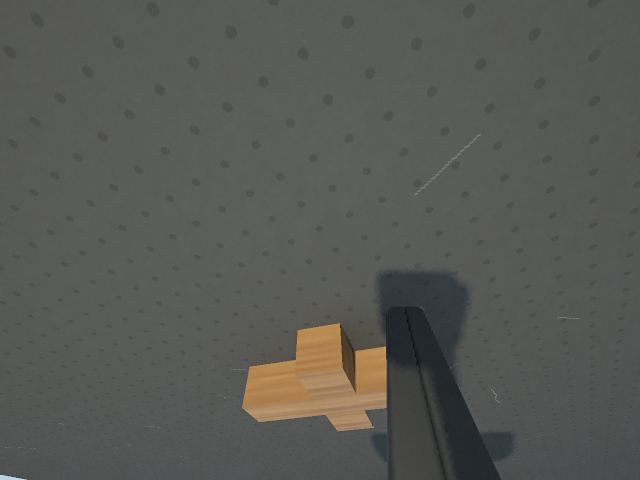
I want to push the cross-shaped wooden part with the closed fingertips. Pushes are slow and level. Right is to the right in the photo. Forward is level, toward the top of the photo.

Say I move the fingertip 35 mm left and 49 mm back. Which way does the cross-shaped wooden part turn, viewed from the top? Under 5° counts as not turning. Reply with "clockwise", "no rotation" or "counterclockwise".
counterclockwise
